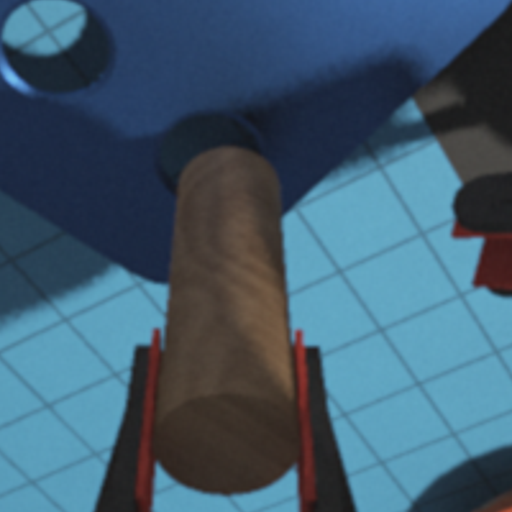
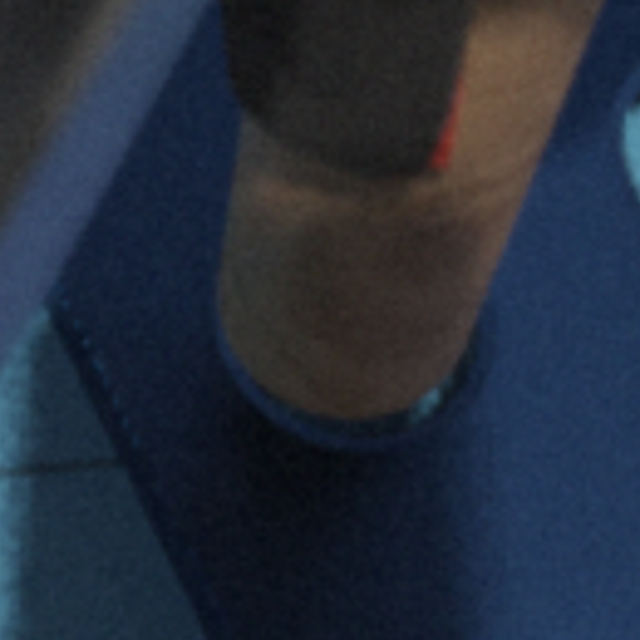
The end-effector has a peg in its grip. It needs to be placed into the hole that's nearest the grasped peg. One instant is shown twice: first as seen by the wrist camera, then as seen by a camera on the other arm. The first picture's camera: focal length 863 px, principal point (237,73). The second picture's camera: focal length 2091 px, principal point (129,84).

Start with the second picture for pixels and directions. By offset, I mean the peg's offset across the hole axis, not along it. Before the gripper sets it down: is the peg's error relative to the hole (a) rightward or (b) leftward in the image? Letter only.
b

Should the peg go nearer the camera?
No

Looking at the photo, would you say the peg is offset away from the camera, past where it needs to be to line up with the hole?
No

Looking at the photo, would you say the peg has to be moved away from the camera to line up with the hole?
Yes
